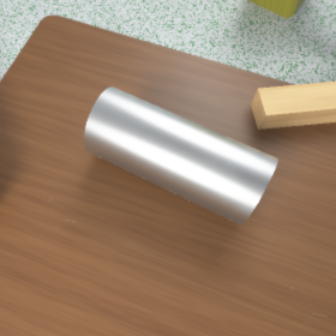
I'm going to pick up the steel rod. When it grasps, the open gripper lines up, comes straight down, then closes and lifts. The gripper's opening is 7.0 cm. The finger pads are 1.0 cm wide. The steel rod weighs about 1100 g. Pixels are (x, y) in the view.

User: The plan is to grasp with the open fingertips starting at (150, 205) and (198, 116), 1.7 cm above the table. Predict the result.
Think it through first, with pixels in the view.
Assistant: Way in: clear.
The fingers overlap it by 2.5 cm from their tips.
Width at the pads: 4.1 cm
Once gripped, the pads press on it head-on.
Weight: about 1100 g
Center of mass: (176, 155), 0.0 cm horizontally from the middle of where it's gripped
The pads can hold that.
Answer: It's held firmly, and lifts cleanly.
